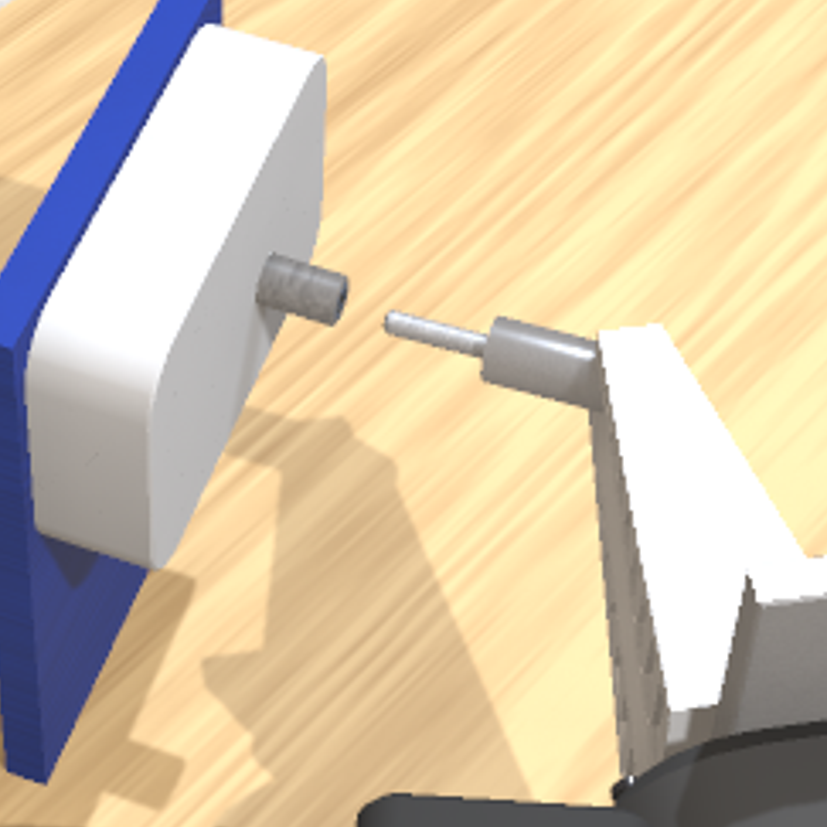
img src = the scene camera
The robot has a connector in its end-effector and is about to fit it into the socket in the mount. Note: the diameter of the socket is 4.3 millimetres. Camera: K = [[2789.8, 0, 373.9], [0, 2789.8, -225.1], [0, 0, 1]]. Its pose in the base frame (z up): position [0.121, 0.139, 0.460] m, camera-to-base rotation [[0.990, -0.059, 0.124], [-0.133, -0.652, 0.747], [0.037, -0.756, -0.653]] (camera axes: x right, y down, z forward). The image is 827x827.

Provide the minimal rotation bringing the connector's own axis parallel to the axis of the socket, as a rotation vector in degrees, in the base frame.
[2, 4, 0]

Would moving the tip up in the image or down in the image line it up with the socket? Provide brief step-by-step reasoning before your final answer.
Tip at (386, 321), socket at (341, 301)
Gap along the axis ≈ 9.2 mm
Pushed straight in, it lands at (333, 305)
Its miss has a component of 5.7 px down in the image
Scale that way ≈ 6.15 px/mm
Offset = 5.7 / 6.15 = 0.9 mm
Answer: up

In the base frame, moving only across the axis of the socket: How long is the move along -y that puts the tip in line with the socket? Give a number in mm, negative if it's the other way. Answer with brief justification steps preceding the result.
Move down in the image ≈ -0.9 mm, along [-0.36, -0.71, -0.60]
Move farther from the camera ≈ 5.8 mm, along [0.27, 0.54, -0.80]
y: -0.9 × -0.71 + 5.8 × 0.54 = 3.8 mm
Answer: -3.8

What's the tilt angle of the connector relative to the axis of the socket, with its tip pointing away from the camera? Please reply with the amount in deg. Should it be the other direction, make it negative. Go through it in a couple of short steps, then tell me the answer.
If it were straight, the connector would be seen about 80° from end-on
It's seen about 77° from end-on
Its back end leans 80 - 77 = 3° closer to the camera, so its tip points farther from the camera
Answer: 3

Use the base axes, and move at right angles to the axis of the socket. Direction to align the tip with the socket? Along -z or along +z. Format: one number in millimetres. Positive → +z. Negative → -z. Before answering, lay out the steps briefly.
Move down in the image ≈ -0.9 mm, along [-0.36, -0.71, -0.60]
Move farther from the camera ≈ 5.8 mm, along [0.27, 0.54, -0.80]
z: -0.9 × -0.6 + 5.8 × -0.8 = -4.1 mm
Answer: -4.1

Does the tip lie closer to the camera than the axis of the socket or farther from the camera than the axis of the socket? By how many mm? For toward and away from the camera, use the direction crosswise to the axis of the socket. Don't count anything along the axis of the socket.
Hard to tell from this view: somewhere between 8.0 mm closer and 5.0 mm farther. I'd look again from closer, or from another side.

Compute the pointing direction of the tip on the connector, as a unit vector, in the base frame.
[-0.89, 0.46, -0.07]

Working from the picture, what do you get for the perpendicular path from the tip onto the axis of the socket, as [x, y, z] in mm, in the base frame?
[1.9, 3.8, -4.0]

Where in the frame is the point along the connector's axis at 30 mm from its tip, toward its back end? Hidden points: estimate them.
(562, 367)

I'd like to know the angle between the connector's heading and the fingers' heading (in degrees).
60°

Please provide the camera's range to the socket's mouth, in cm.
47.3 cm

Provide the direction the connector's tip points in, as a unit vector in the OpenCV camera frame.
[-0.94, -0.19, 0.28]

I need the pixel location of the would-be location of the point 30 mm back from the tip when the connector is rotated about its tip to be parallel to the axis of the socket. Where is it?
(561, 374)

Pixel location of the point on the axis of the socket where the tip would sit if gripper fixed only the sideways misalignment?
(393, 317)
